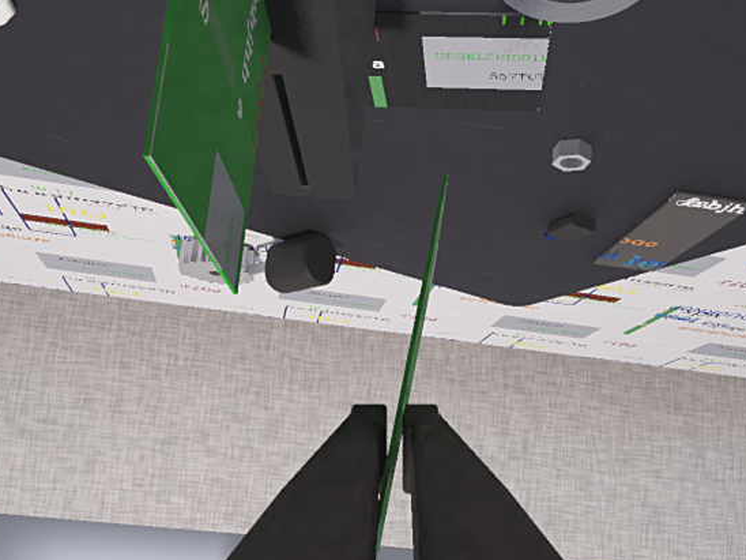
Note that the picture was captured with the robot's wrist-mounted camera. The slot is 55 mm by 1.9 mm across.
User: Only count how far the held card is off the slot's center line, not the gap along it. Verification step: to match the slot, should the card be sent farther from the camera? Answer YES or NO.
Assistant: YES
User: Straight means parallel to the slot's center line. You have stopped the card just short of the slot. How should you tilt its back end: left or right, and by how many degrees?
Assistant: Right, 6.4°
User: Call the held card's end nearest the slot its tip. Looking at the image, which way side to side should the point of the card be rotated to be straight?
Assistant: Left
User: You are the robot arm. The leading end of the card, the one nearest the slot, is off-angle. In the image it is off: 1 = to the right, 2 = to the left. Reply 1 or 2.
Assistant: 1
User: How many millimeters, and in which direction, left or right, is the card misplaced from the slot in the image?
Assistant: 35.3 mm, right
